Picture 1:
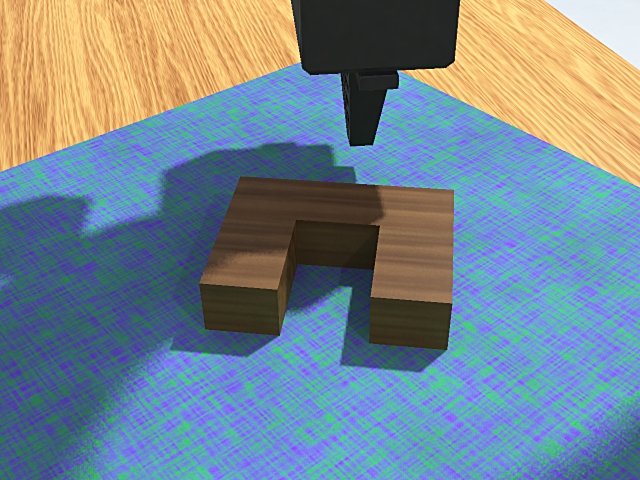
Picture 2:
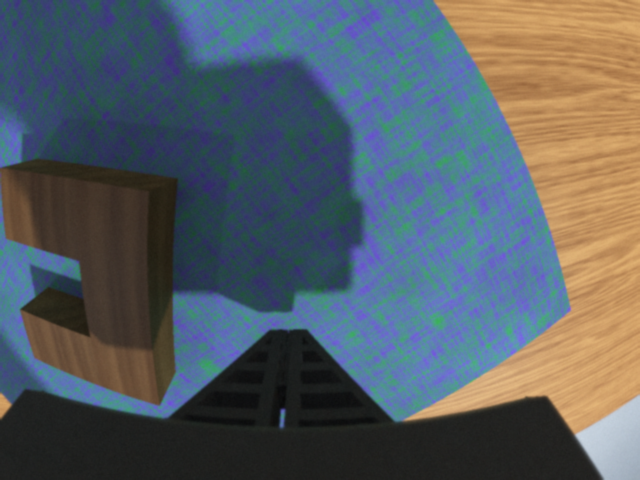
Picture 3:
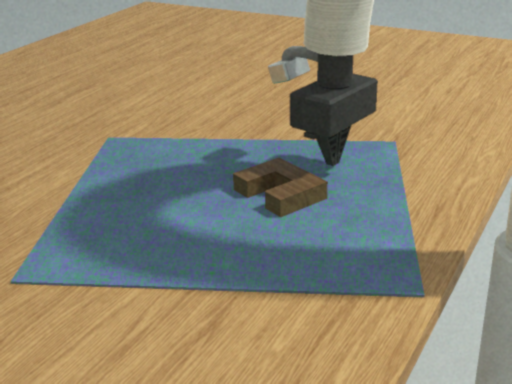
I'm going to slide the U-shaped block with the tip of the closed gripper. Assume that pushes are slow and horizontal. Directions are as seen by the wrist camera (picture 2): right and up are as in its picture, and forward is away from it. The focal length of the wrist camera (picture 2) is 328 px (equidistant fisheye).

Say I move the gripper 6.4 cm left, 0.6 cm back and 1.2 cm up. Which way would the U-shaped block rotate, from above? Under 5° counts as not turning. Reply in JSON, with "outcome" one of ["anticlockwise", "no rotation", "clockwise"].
{"outcome": "no rotation"}
